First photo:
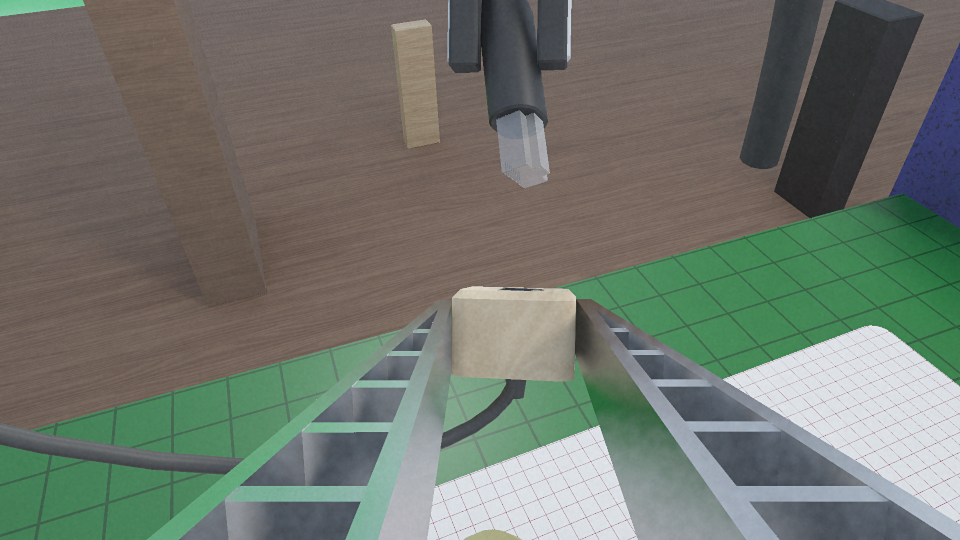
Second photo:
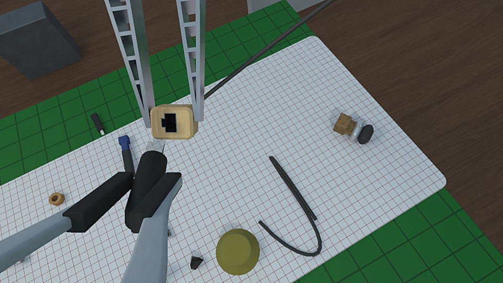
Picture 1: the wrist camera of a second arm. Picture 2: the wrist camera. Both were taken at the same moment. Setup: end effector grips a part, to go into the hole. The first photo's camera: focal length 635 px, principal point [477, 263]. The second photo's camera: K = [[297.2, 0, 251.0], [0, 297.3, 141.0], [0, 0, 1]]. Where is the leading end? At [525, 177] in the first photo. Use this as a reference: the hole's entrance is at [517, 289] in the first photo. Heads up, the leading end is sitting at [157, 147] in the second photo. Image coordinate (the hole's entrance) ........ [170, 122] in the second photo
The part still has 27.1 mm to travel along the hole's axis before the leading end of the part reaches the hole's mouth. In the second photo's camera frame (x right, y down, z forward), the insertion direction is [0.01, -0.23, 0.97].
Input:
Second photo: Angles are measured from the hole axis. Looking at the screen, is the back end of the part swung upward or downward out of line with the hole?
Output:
downward

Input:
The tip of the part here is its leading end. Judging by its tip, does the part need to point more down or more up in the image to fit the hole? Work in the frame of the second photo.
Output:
down

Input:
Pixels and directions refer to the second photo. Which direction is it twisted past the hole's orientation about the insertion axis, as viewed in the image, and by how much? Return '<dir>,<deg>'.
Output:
clockwise,22.1

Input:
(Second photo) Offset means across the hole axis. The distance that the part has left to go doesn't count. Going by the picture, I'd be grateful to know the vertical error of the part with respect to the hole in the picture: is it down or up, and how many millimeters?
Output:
Down, 9.0 mm

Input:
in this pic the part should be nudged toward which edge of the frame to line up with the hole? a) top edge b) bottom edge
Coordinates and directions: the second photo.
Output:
a

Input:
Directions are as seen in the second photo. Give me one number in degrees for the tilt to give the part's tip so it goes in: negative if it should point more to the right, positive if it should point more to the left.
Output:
-8.7°

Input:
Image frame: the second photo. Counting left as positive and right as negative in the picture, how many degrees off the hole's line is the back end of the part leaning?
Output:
-8.7°
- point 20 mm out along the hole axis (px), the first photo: [519, 202]
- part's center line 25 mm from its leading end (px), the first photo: [514, 90]
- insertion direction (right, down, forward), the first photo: [-0.02, 1.00, 0.01]
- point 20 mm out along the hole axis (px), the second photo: [160, 128]
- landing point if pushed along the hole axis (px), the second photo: [170, 136]
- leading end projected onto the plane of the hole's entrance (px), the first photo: [523, 287]

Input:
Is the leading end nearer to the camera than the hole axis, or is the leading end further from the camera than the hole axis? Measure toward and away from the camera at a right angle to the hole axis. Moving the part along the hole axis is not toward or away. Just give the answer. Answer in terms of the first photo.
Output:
further

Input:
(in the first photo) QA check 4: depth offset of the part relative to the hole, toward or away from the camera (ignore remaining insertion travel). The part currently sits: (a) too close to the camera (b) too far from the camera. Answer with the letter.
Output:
b

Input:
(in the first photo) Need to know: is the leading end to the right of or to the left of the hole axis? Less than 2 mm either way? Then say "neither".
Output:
neither

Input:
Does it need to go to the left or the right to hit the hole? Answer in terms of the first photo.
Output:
left
